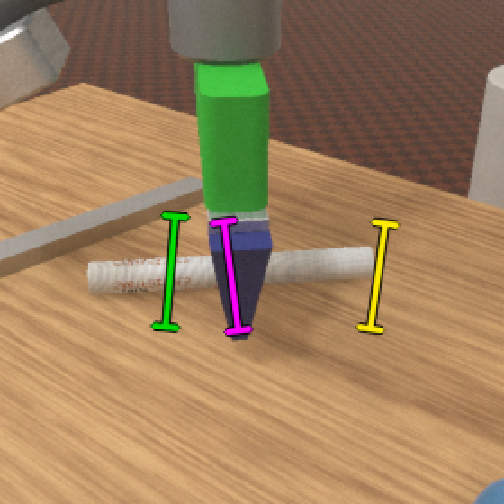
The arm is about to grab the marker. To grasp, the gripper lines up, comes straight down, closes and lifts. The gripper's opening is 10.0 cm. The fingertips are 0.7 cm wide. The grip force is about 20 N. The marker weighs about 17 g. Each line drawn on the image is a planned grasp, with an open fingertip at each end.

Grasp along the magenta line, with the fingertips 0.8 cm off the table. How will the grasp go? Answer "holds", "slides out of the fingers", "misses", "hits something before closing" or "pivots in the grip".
holds
